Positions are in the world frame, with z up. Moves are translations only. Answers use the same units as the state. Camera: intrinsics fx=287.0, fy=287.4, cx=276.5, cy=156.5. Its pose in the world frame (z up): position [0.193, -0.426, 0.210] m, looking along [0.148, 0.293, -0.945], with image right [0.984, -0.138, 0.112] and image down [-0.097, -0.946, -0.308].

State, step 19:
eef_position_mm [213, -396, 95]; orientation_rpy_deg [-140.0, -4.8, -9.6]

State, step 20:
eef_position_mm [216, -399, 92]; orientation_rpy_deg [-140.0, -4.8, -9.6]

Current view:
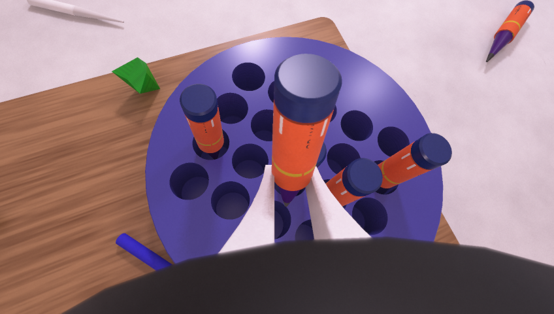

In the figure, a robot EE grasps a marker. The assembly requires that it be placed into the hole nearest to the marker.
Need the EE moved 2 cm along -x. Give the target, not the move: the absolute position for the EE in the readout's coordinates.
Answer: [196, -399, 92]
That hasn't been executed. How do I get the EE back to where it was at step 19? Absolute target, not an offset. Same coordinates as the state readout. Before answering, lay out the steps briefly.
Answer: Now at [216, -399, 92]
Move by [-3, 3, 3]
x: 216 - 3 = 213
y: -399 + 3 = -396
z: 92 + 3 = 95
Answer: [213, -396, 95]
